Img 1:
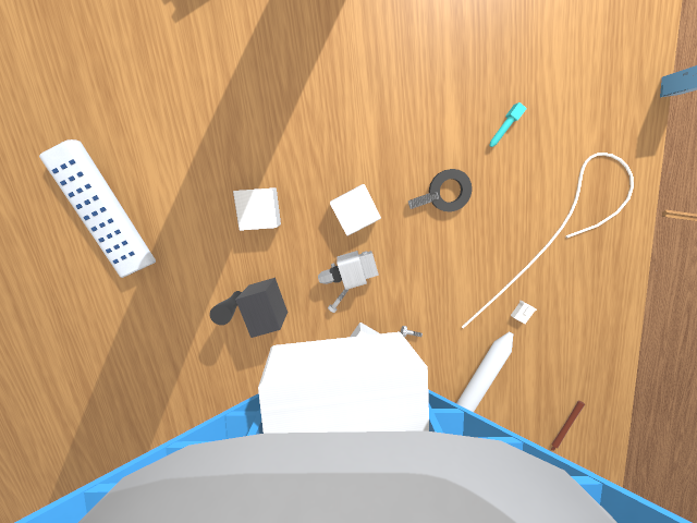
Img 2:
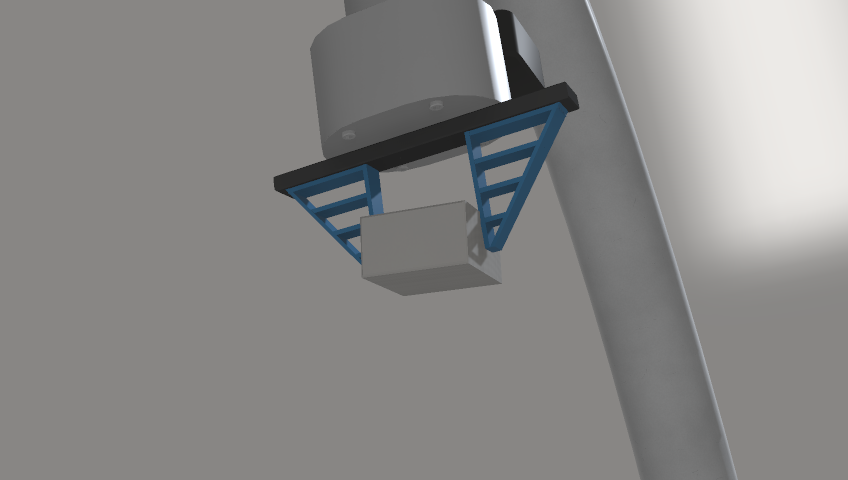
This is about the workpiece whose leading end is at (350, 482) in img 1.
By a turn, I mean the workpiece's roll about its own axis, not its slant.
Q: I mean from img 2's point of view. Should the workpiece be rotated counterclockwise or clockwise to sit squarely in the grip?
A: Counterclockwise

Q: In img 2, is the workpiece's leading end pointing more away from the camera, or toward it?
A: Toward

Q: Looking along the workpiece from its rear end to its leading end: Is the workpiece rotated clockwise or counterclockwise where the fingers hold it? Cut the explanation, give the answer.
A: Counterclockwise

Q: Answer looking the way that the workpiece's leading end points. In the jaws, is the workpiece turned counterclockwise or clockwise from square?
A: Counterclockwise

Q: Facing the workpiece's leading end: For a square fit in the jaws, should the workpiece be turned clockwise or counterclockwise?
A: Counterclockwise
